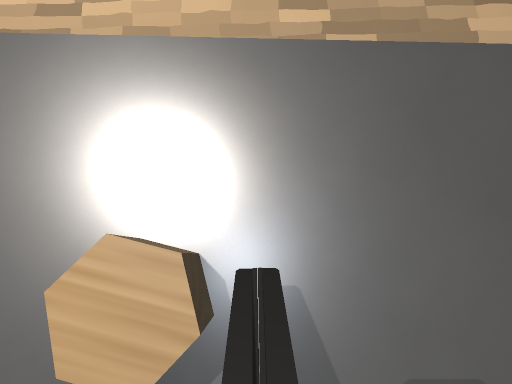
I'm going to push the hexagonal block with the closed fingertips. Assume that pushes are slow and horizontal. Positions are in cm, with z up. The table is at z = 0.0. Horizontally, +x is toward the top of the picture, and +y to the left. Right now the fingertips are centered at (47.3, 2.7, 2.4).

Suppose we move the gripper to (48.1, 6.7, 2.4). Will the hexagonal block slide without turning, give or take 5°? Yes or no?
No
